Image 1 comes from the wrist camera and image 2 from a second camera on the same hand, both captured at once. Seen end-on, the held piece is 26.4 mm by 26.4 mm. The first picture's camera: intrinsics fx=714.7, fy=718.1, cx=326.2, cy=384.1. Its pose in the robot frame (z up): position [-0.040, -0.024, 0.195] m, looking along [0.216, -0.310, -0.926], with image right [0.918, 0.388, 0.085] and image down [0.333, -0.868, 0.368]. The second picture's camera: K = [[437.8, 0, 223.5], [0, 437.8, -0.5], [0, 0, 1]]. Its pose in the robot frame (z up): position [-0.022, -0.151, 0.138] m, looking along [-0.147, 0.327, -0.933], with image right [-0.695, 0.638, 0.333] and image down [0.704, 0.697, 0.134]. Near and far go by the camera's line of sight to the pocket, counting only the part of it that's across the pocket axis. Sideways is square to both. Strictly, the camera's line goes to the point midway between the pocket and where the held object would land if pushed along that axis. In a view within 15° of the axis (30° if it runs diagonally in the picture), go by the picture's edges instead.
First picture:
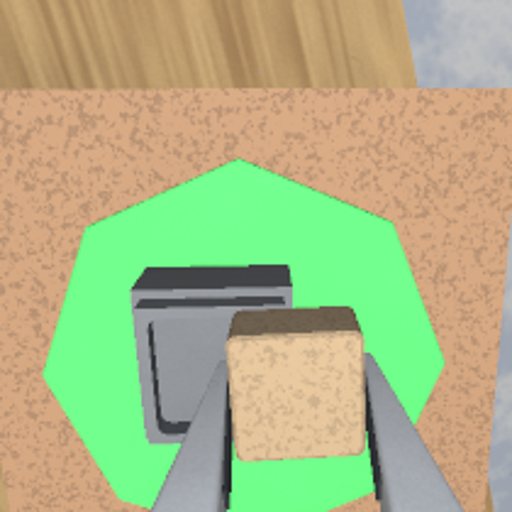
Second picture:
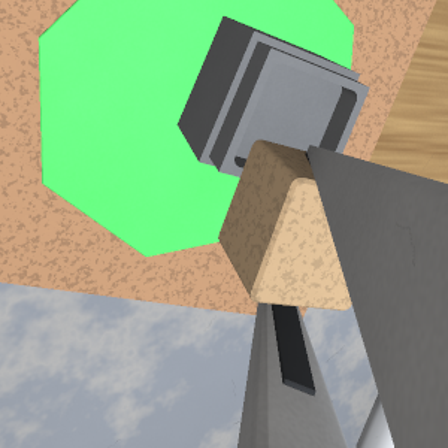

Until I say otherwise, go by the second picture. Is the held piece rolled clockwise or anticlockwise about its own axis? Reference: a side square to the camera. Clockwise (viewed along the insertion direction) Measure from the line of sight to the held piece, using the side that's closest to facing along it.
anticlockwise

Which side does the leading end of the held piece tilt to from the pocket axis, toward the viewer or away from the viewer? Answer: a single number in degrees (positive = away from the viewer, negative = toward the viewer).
0

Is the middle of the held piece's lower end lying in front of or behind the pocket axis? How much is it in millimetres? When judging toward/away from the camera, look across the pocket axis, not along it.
10 mm behind

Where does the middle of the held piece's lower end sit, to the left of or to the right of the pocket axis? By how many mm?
16 mm left

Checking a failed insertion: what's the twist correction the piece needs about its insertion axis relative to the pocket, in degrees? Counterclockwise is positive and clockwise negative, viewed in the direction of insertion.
-2°

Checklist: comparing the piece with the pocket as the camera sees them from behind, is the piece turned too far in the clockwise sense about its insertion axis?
No
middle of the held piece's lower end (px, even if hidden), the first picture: x=296, y=365
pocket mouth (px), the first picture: x=214, y=377
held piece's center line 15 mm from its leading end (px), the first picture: x=297, y=390
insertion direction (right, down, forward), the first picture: [-0.08, -0.37, 0.93]
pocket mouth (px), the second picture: x=298, y=127
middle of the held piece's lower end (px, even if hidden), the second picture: x=279, y=197
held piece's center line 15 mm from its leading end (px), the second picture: x=311, y=234
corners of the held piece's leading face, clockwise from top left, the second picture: x=255, y=140, x=334, y=160, x=301, y=250, x=218, y=237
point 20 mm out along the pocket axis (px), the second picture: x=345, y=166
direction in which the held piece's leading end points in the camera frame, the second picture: [-0.35, -0.11, 0.93]
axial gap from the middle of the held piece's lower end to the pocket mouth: 1 mm
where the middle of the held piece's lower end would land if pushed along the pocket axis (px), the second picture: x=278, y=196
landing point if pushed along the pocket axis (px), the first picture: x=296, y=364
